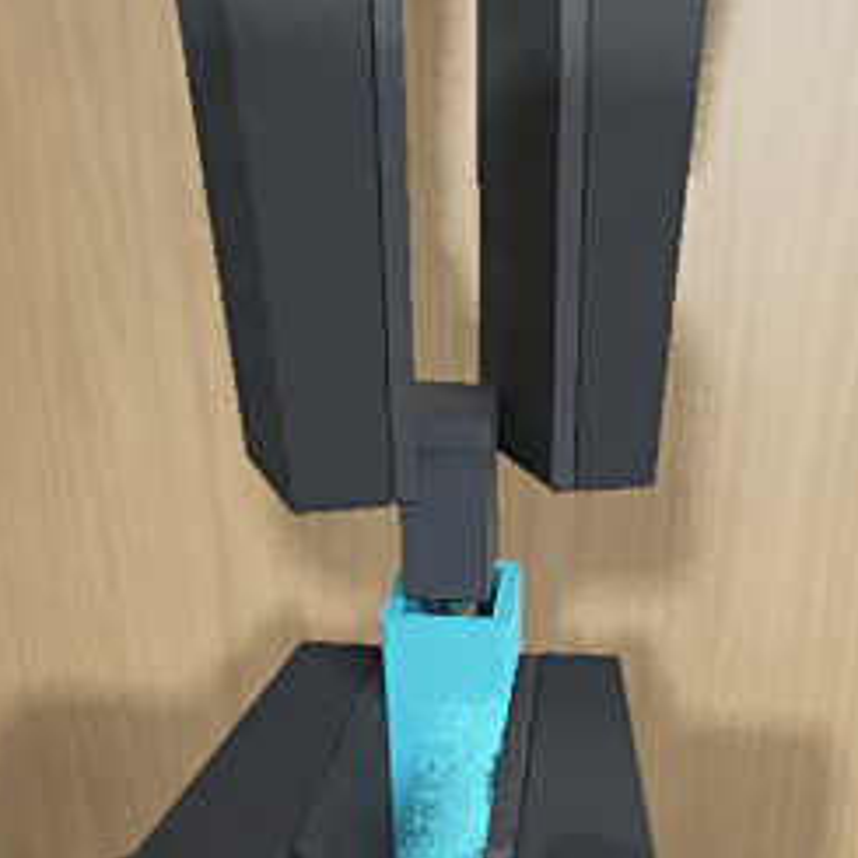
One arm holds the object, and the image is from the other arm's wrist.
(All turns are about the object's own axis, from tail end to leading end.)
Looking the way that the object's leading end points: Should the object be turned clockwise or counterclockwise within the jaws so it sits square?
counterclockwise
